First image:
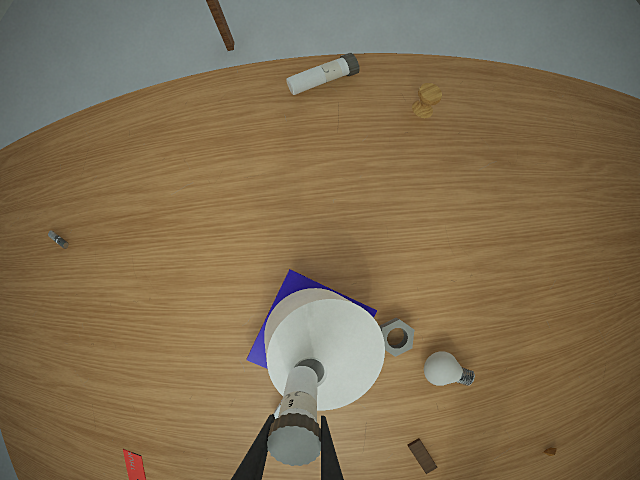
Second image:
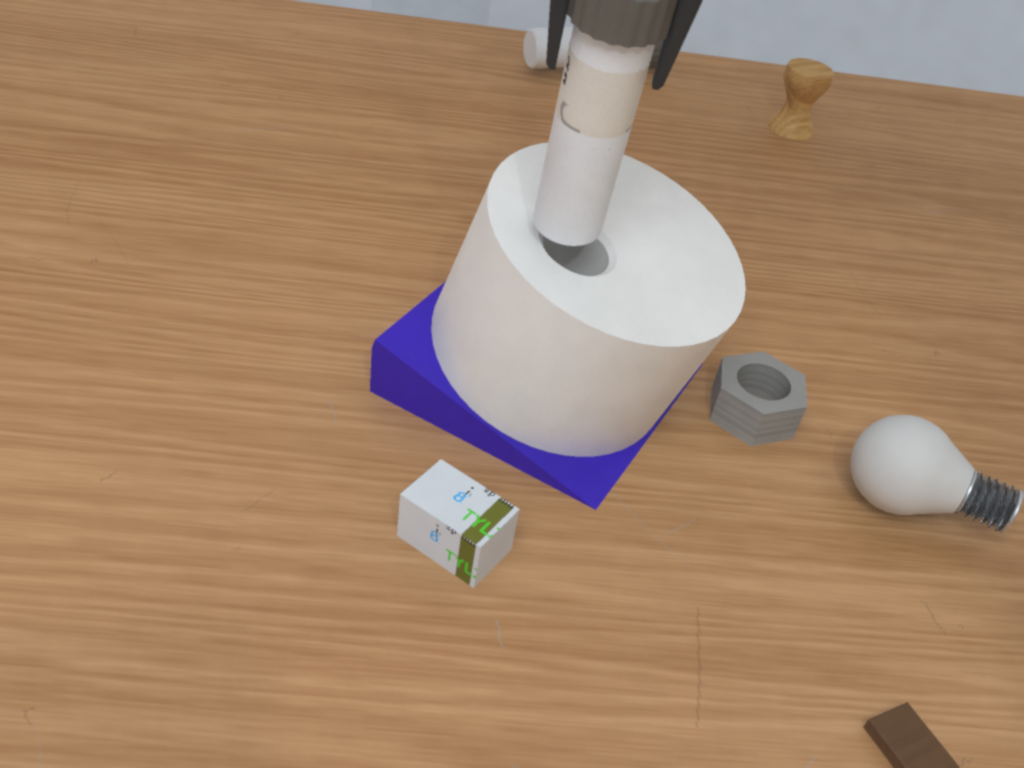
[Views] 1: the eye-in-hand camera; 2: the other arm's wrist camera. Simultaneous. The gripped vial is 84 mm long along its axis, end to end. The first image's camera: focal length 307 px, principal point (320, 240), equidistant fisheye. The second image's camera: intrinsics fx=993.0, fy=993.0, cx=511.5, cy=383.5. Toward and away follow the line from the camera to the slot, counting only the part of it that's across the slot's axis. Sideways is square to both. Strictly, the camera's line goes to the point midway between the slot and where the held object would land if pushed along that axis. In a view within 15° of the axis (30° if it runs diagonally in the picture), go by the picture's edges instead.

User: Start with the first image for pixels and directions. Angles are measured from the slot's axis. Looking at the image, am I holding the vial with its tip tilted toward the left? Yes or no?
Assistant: No

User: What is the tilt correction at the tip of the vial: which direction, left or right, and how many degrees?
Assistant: Left, 12°

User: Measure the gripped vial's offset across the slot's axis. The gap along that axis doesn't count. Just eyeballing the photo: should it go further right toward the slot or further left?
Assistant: It should go further right.
